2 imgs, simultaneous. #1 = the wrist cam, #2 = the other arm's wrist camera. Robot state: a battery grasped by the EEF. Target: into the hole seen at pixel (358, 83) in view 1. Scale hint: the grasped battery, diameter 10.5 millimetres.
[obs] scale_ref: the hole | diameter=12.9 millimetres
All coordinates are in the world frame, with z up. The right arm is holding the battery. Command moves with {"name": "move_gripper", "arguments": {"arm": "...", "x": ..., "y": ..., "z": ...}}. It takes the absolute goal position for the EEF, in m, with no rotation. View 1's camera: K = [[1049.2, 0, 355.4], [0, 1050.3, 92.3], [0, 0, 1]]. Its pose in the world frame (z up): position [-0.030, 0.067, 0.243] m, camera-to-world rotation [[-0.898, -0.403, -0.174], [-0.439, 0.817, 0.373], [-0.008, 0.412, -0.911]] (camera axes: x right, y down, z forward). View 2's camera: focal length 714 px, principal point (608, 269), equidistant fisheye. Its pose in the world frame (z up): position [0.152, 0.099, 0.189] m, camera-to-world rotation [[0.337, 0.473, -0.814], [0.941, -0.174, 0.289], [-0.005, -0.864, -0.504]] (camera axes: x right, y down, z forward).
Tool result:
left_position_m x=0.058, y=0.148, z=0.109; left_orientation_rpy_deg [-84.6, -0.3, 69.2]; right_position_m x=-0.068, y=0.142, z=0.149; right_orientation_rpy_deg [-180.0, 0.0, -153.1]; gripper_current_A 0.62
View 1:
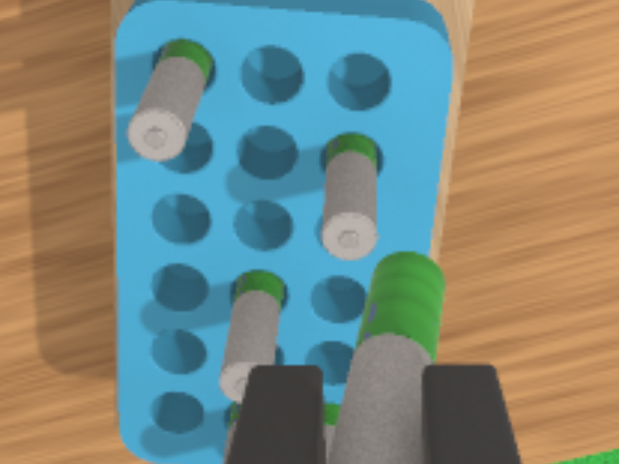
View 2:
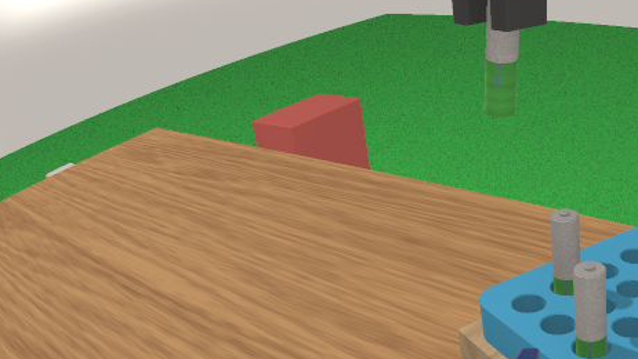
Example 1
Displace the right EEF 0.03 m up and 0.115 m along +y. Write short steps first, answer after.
Now at x=-0.068, y=0.142, z=0.149
Move by x=0.000, y=0.115, z=0.030
x: -0.068 + 0.000 = -0.068
y: 0.142 + 0.115 = 0.257
z: 0.149 + 0.030 = 0.179
=> {"name": "move_gripper", "arguments": {"arm": "right", "x": -0.068, "y": 0.257, "z": 0.179}}
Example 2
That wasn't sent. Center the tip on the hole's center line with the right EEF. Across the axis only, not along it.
{"name": "move_gripper", "arguments": {"arm": "right", "x": -0.062, "y": 0.146, "z": 0.149}}
